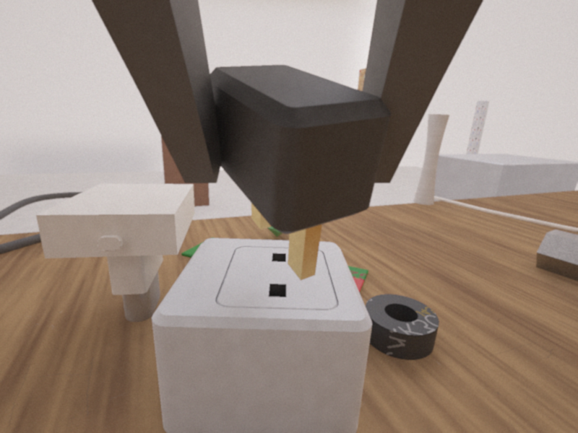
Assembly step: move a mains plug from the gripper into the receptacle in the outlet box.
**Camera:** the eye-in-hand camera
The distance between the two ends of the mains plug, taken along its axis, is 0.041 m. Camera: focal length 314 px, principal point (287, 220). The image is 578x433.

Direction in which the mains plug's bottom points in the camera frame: [-0.05, 0.82, 0.57]
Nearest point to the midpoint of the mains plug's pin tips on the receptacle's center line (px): (279, 231)
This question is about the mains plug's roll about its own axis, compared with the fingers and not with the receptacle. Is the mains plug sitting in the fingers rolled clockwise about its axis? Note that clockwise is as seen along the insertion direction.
No
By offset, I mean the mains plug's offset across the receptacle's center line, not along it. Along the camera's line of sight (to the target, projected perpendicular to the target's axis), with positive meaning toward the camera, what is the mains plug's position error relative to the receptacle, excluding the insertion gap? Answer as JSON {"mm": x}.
{"mm": 11}
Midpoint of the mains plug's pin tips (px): (279, 244)
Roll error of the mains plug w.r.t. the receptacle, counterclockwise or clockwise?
Counterclockwise
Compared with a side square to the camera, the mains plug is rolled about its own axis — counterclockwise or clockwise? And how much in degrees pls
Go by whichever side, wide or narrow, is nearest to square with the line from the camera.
Counterclockwise, 29°
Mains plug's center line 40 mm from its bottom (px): (286, 84)
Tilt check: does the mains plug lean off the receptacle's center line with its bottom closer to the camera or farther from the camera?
Farther
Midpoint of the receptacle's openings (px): (278, 272)
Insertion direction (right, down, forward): [-0.04, 0.95, 0.30]
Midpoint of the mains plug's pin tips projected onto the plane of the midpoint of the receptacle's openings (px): (278, 289)
